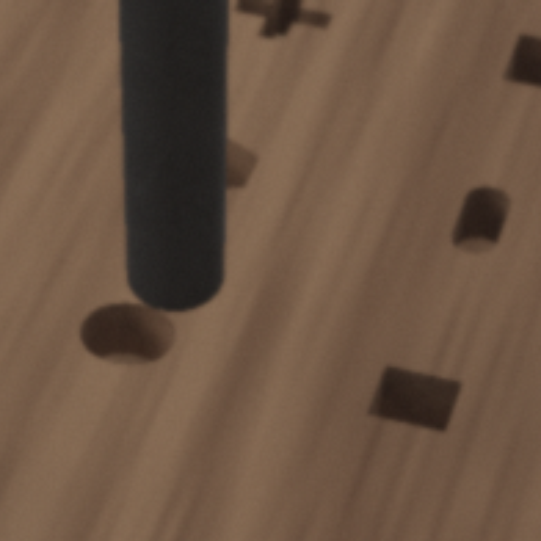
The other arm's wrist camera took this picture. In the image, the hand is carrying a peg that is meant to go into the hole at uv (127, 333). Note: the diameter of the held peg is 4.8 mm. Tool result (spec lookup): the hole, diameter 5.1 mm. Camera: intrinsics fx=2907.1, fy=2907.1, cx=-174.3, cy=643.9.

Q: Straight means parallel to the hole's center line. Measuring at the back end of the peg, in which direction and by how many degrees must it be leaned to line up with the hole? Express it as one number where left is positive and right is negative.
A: -3°
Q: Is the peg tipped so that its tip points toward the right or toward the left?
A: Its tip points toward the right.
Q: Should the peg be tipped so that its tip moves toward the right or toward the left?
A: Its tip should move toward the left.
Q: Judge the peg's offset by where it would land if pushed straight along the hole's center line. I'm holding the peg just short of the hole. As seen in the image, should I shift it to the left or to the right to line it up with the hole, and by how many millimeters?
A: To the left, 2 mm
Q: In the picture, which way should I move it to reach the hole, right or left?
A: left
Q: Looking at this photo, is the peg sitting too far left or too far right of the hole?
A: It's sitting too far right.
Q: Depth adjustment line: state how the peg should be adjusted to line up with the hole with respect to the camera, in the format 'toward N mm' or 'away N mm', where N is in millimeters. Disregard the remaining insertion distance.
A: away 5 mm
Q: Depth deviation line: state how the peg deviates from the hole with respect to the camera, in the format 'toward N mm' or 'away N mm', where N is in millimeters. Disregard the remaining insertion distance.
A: toward 5 mm
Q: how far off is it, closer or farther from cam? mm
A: closer, 5 mm
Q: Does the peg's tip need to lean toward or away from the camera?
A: It needs to lean toward the camera.
